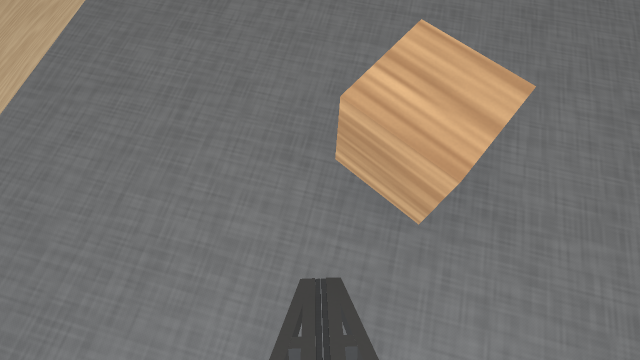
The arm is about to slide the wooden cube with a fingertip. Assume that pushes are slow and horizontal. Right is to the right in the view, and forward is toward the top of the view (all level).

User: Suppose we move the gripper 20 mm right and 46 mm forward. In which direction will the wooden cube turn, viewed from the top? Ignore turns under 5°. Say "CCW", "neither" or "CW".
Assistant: CW
